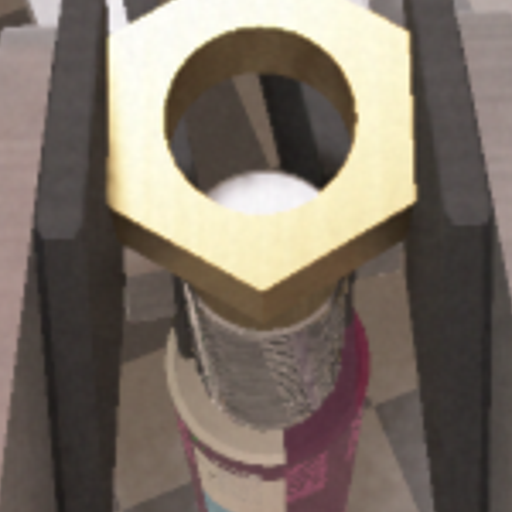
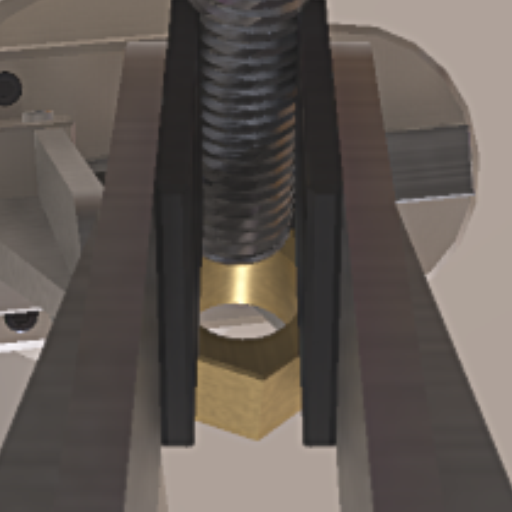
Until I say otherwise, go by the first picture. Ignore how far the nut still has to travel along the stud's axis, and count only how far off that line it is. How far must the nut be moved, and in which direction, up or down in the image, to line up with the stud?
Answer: 4.4 mm down
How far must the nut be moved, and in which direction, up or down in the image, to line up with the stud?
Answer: 4.4 mm down
